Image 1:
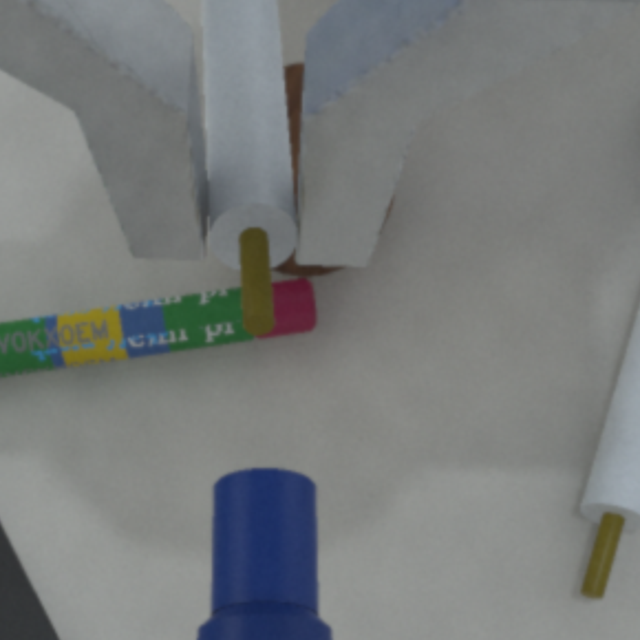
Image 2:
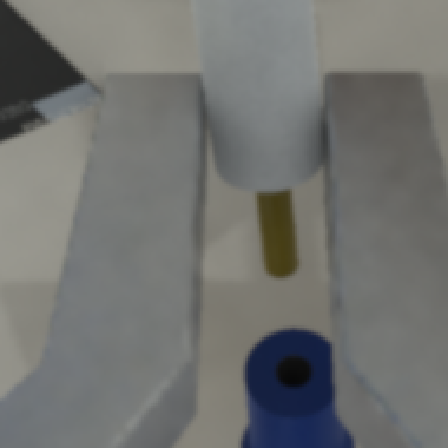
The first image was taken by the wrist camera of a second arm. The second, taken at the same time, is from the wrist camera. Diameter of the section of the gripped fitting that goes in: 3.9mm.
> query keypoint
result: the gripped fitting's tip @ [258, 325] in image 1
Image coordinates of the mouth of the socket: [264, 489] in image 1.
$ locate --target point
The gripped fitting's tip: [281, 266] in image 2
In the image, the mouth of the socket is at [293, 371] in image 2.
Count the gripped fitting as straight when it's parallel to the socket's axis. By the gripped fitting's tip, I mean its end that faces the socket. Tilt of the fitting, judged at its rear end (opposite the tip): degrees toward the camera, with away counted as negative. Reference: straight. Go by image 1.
-9°
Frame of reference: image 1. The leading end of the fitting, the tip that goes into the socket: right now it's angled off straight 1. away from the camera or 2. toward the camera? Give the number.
2
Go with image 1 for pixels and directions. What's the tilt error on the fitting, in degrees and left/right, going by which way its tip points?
3° right
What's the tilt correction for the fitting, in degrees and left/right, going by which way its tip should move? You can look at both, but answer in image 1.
3° left
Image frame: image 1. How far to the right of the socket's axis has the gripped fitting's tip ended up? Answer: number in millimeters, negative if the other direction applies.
-0.7
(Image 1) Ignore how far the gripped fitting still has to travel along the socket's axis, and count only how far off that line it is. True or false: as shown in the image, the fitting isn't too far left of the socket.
False
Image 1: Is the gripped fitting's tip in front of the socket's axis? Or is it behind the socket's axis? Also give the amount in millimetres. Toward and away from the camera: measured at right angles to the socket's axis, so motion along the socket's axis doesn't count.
In front, 1.2 mm
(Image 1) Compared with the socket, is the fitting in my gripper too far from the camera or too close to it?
It's too close to the camera.
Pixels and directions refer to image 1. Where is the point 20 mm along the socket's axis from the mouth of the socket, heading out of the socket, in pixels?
[264, 340]
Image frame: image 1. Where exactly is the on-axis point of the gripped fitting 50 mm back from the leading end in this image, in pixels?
[243, 61]
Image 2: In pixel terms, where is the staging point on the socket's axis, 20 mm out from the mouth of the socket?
[288, 265]
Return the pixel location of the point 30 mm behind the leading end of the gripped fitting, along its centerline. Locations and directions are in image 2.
[255, 27]
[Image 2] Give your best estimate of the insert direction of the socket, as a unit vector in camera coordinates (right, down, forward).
[0.05, 0.81, 0.58]
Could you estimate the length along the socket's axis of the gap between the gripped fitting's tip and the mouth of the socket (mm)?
21.4 mm
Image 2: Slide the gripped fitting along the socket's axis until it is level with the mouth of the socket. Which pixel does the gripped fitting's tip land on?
[287, 380]
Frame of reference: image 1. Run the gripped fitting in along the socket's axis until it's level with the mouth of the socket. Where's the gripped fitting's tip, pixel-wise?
[258, 485]
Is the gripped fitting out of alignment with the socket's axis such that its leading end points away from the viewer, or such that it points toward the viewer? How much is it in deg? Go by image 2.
Toward, 10°
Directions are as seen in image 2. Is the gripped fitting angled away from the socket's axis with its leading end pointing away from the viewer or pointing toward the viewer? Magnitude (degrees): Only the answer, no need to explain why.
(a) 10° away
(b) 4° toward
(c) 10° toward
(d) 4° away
c
